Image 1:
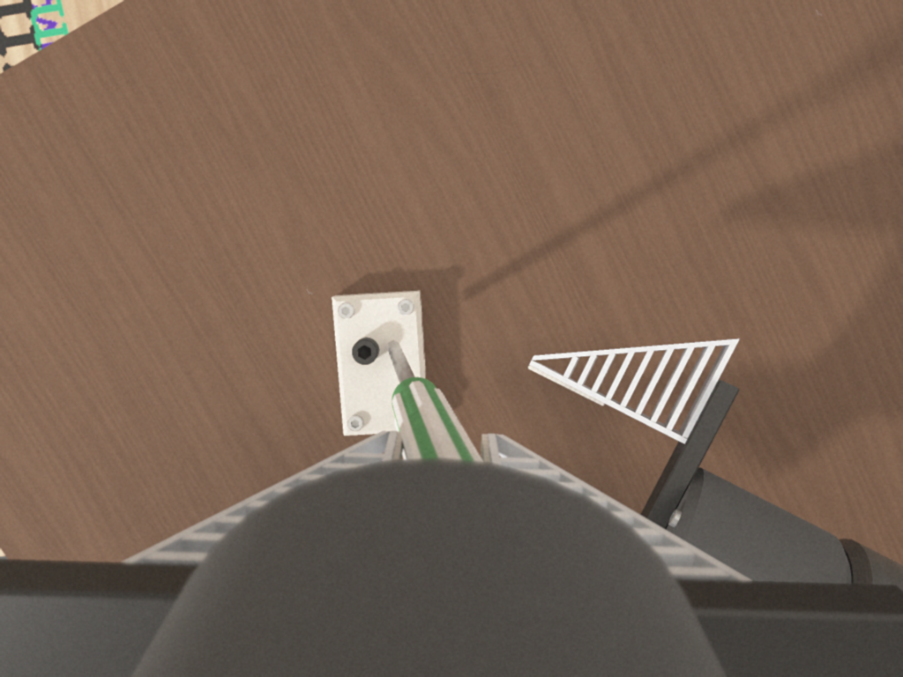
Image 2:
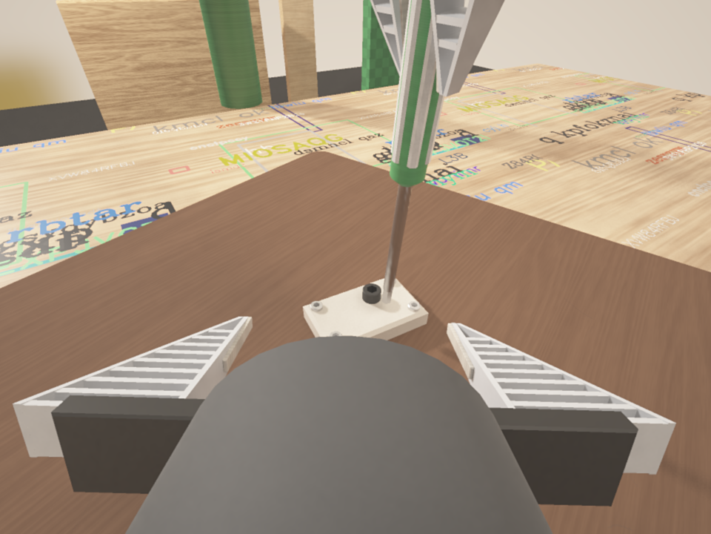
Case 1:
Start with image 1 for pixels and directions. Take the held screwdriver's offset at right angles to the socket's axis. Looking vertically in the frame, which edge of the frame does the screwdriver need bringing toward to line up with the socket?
The bottom edge

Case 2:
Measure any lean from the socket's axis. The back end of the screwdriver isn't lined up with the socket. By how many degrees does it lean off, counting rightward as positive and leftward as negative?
+9.5°

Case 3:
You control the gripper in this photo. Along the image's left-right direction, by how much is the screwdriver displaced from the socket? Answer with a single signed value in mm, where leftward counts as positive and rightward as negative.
-10.9 mm

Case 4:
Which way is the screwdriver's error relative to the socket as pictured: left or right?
Right

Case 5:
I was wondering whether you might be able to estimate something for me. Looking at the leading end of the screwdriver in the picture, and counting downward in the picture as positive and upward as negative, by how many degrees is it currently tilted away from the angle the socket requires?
-2.6°

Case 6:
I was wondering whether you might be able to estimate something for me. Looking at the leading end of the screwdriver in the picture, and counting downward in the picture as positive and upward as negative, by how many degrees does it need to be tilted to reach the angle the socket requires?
+2.6°
